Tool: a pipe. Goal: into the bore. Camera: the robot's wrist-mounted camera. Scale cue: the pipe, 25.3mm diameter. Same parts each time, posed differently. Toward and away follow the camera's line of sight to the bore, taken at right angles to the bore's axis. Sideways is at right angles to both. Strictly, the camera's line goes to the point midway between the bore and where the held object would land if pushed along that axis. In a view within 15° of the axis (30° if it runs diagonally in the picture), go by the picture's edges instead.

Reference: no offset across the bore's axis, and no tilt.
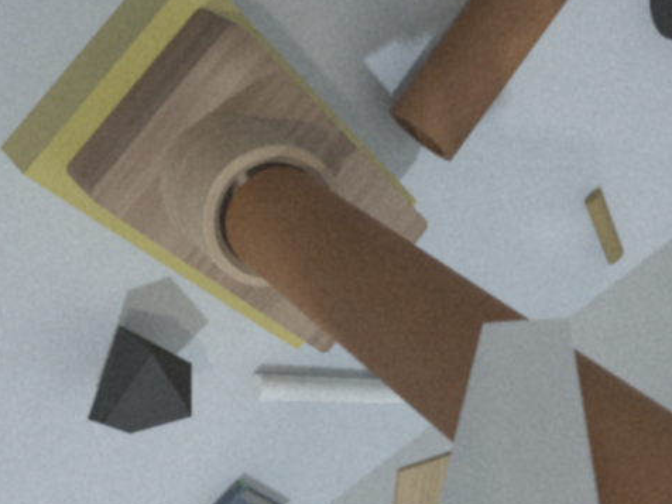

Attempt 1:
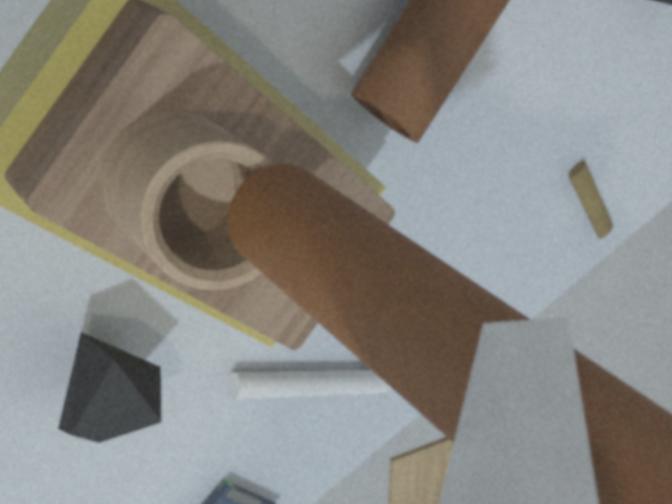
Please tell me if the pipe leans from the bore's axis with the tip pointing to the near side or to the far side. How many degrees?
0 deg

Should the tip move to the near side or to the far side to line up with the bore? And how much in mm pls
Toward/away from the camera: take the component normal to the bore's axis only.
9.9 mm to the near side

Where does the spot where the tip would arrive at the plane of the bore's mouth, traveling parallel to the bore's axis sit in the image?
(277, 214)

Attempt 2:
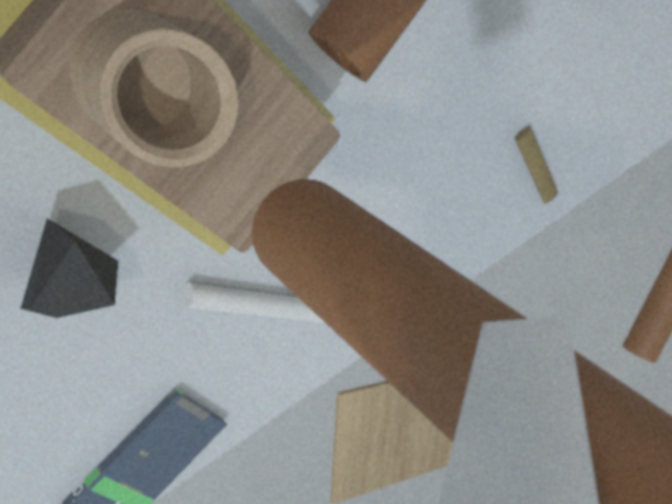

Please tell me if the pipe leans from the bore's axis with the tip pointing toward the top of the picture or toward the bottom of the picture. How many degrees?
3 deg down

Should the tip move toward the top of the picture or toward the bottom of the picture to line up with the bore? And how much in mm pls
18.9 mm up

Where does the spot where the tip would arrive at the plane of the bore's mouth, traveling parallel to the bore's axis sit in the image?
(216, 165)

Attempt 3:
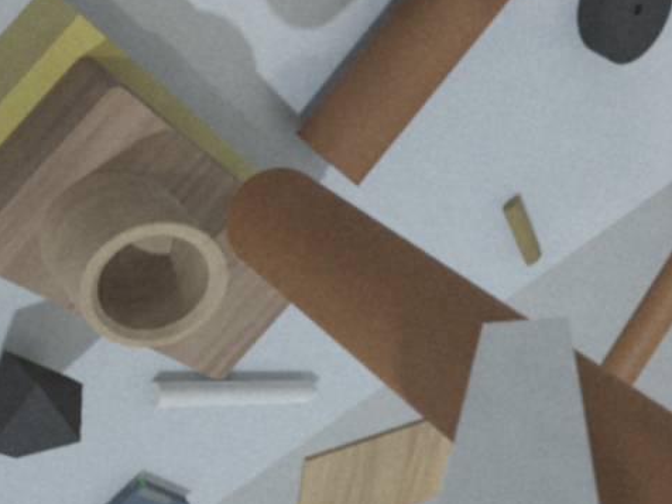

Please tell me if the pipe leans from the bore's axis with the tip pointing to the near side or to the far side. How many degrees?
8 deg to the far side

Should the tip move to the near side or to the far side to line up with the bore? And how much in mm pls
2.6 mm to the far side

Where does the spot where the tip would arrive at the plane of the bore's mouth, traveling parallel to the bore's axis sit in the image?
(255, 198)

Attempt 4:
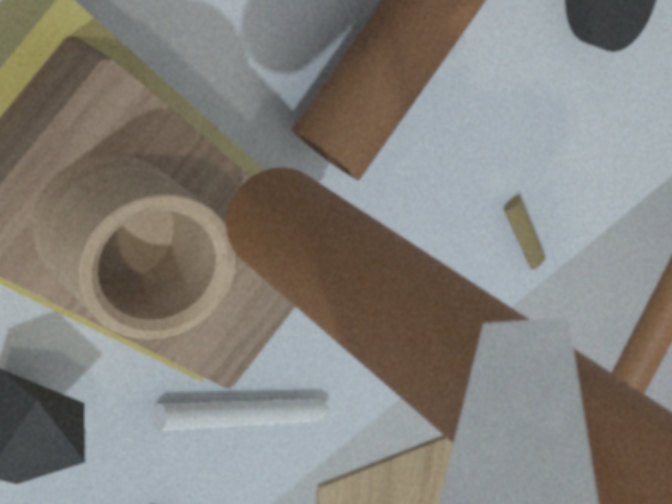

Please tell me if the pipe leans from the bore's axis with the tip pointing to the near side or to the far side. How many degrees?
5 deg to the far side

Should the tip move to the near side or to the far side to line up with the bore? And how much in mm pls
11.7 mm to the near side

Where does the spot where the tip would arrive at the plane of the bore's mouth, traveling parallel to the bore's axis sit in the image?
(270, 215)

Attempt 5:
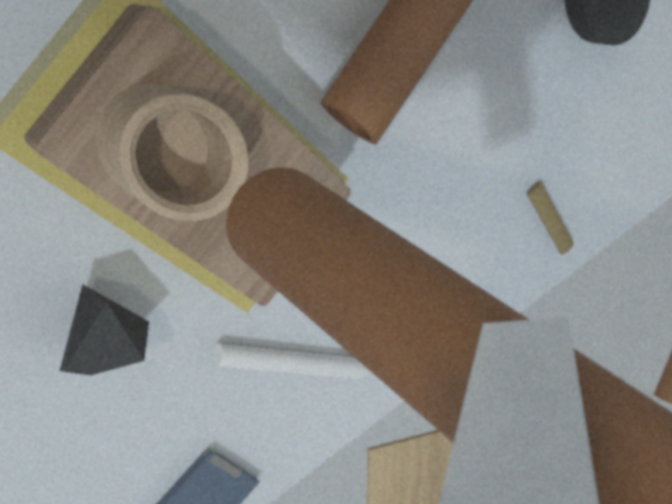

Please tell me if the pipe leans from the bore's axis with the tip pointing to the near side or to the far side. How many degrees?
6 deg to the near side

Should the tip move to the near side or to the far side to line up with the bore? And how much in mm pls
3.7 mm to the near side

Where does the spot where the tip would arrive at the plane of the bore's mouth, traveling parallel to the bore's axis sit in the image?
(196, 174)

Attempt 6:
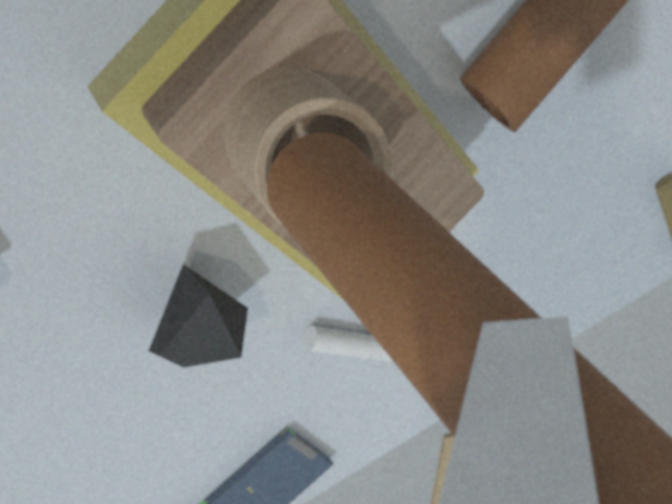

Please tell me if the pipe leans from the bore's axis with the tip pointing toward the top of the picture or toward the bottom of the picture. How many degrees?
2 deg up

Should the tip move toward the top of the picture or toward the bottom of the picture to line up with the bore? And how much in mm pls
0.4 mm up

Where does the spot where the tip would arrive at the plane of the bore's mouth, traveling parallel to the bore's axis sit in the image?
(311, 176)

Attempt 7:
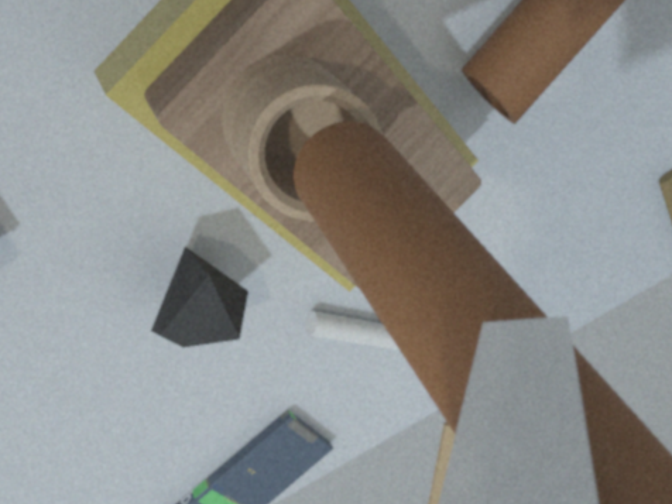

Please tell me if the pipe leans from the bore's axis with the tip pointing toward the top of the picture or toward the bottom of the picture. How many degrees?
3 deg up

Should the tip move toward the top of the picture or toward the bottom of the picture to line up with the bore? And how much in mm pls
0.2 mm down

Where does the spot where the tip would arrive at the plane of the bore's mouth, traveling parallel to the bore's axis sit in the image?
(328, 154)
